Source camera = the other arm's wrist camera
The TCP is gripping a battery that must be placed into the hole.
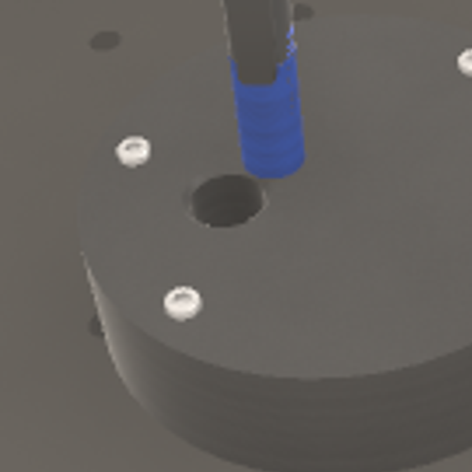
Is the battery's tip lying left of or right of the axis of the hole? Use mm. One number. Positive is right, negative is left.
8.8

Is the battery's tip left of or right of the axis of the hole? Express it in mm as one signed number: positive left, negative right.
-8.8

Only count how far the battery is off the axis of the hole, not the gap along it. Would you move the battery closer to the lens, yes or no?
Yes

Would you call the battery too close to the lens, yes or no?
No
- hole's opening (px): (226, 196)
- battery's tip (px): (274, 160)
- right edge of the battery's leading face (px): (304, 156)
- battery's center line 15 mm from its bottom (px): (266, 90)
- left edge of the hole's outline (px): (188, 202)
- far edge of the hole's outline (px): (222, 170)
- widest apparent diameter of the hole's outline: 77 px
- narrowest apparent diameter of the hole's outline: 52 px
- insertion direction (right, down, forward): [0.04, 0.66, 0.75]
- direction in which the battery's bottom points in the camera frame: [0.01, 0.68, 0.73]
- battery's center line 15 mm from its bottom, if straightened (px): (263, 91)
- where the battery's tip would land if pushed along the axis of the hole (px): (275, 167)
